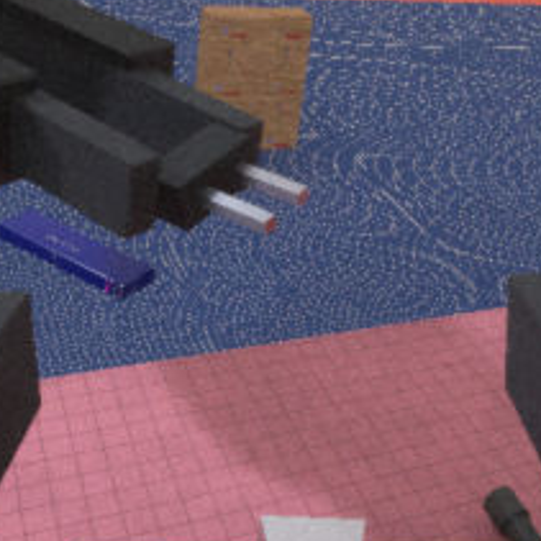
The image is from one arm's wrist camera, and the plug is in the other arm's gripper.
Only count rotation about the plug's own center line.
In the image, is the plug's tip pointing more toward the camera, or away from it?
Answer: toward
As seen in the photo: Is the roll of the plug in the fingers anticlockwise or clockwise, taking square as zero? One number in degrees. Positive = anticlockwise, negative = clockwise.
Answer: +15.9
